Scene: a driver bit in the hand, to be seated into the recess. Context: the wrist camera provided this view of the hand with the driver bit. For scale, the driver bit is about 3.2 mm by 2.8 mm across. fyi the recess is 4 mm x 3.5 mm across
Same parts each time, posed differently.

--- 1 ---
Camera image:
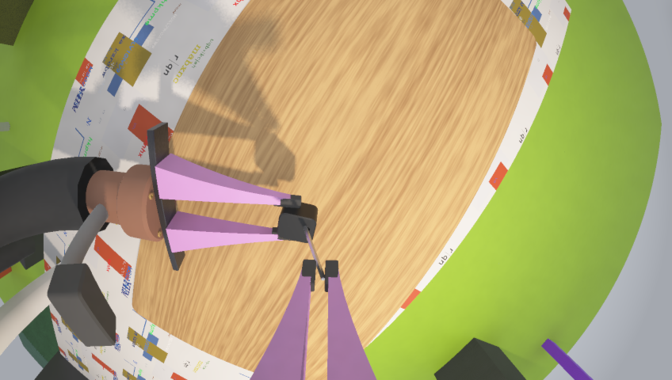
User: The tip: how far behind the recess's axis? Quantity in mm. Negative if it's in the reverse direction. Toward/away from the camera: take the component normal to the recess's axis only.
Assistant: -2.2
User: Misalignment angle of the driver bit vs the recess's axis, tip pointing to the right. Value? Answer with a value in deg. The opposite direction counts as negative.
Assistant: -18
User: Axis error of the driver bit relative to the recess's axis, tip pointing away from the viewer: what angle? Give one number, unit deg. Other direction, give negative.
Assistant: -1
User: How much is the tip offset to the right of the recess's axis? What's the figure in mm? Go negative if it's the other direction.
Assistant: -1.7
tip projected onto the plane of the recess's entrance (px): (305, 226)
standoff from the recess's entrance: 0.6 mm

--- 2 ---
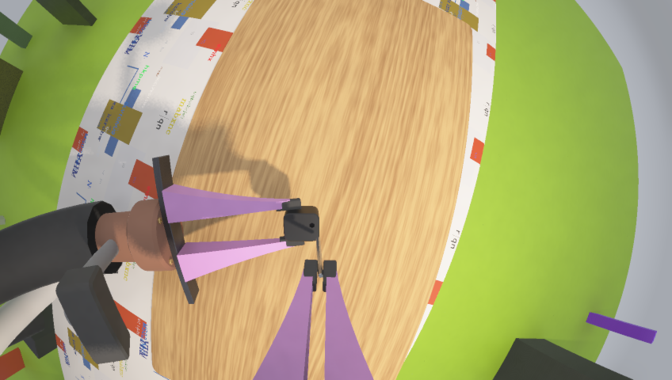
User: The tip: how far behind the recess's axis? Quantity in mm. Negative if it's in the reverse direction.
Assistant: 7.7
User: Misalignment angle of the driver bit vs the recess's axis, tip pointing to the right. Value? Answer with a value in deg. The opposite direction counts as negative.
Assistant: 0
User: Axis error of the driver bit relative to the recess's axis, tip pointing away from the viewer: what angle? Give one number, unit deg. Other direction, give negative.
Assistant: -2
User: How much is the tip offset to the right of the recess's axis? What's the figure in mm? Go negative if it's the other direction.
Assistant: 3.9
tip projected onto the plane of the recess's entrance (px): (317, 234)
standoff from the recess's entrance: 7.1 mm

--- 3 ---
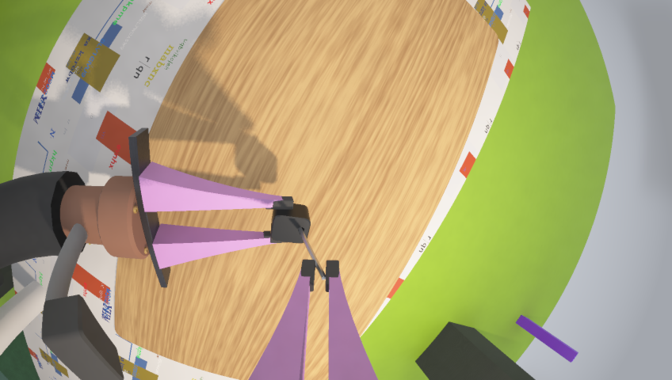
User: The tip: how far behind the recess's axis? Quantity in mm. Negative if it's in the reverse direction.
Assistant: -1.6
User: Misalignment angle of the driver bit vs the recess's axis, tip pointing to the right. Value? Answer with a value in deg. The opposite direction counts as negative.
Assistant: -12
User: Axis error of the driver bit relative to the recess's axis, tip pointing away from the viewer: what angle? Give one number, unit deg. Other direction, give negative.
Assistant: -3
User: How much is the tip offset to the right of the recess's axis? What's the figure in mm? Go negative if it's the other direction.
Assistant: -1.4
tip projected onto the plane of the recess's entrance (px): (299, 228)
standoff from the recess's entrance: 1.1 mm

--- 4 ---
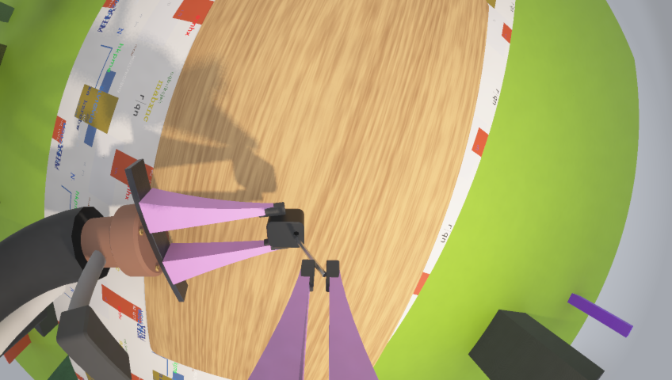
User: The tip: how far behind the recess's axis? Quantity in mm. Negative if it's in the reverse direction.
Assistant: 3.9
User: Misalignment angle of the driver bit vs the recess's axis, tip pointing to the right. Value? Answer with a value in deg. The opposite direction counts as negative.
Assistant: -20
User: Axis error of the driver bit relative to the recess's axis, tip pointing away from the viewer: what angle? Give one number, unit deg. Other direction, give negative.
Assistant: 9
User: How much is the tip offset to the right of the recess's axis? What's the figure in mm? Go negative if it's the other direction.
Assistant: 0.2
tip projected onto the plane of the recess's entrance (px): (296, 238)
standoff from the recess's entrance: 0.6 mm

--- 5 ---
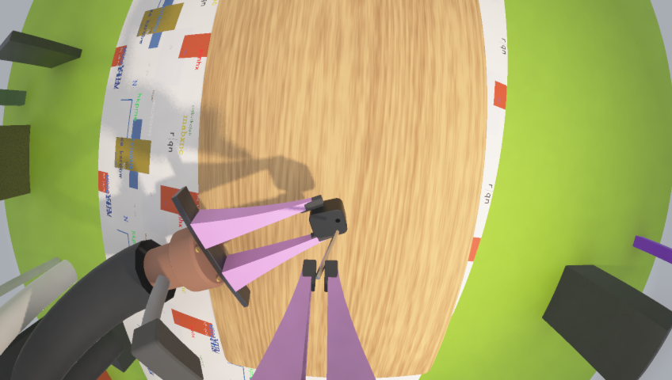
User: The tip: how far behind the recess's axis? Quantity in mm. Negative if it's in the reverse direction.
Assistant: 0.9
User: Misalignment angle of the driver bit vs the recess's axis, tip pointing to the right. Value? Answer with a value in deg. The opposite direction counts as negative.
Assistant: 14
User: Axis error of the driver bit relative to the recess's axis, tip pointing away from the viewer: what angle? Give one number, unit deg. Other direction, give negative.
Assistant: 1
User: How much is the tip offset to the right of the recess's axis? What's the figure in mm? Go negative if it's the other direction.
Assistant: -0.8
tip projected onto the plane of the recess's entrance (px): (336, 221)
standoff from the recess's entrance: 13.1 mm

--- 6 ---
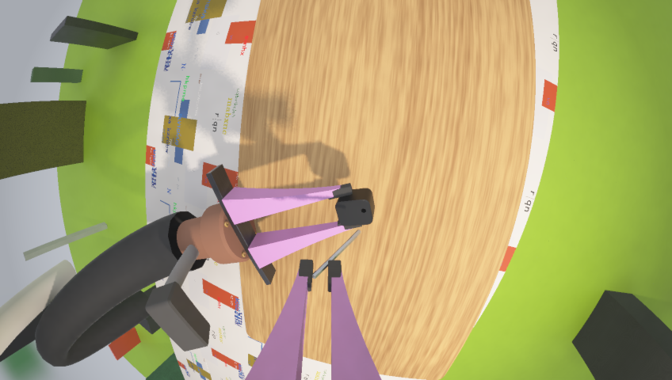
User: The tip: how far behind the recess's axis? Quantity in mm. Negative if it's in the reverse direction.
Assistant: 3.2
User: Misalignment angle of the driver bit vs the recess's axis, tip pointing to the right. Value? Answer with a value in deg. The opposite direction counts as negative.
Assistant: 24
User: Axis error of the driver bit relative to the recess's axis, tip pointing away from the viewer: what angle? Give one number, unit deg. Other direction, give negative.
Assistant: -9
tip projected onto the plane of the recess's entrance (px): (363, 214)
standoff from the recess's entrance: 21.6 mm

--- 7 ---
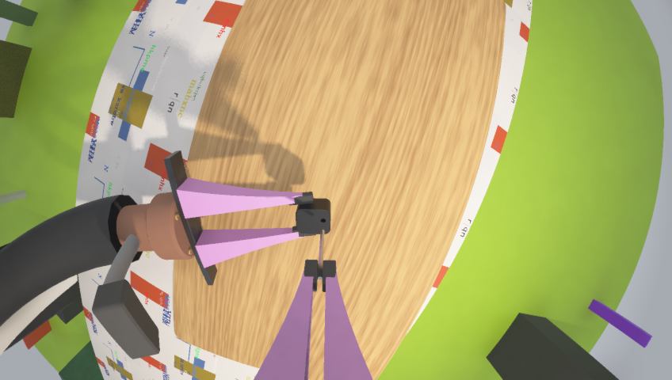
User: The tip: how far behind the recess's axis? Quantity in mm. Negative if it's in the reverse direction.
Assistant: 0.0
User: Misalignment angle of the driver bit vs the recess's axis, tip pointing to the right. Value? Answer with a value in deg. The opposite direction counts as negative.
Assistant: 0
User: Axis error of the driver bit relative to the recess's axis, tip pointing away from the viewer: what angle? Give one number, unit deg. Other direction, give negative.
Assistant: 0
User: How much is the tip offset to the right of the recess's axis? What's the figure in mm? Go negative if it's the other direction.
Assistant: 0.0
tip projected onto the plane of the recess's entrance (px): (323, 220)
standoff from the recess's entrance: 14.2 mm

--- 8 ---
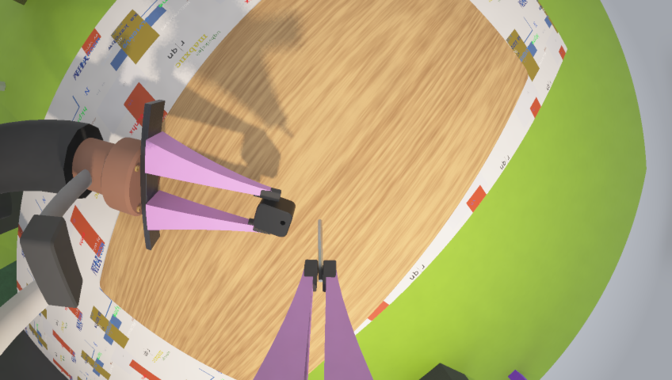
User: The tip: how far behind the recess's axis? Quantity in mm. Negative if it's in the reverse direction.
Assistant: -10.6
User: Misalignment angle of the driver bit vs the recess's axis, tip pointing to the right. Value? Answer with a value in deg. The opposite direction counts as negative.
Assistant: -5
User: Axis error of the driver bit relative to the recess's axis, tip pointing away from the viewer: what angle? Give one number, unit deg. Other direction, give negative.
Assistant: -16
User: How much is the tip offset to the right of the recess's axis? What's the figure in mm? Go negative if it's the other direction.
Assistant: 25.5
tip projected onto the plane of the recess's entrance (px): (320, 218)
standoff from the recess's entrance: 3.6 mm
